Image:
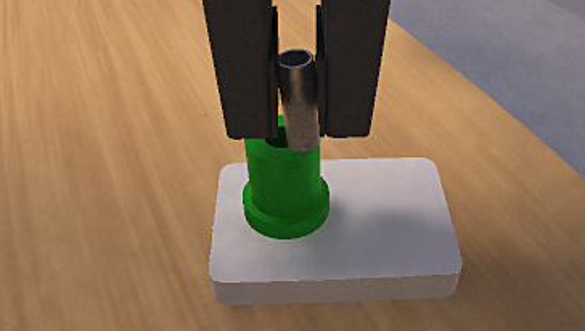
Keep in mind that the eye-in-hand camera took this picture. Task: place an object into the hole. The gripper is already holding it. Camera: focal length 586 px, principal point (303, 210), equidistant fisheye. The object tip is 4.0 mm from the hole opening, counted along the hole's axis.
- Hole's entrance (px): (282, 136)
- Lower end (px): (304, 140)
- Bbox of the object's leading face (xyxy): [286, 129, 321, 152]
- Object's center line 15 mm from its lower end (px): (297, 78)
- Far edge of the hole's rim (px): (282, 126)
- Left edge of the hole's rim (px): (264, 137)
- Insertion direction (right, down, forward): [0.02, 0.71, 0.70]
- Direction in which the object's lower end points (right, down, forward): [0.09, 0.68, 0.73]
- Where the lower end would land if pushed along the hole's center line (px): (304, 155)
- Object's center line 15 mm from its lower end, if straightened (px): (302, 76)
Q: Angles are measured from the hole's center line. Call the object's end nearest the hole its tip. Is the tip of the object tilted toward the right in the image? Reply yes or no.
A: yes
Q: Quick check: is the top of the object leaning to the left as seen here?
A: Yes.
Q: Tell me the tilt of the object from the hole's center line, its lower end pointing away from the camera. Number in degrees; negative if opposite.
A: 2.2
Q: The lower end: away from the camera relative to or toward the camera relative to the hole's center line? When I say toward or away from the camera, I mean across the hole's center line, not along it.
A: Toward
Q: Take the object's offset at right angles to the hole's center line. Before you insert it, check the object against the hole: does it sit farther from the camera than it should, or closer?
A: Closer
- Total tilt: 4.3°
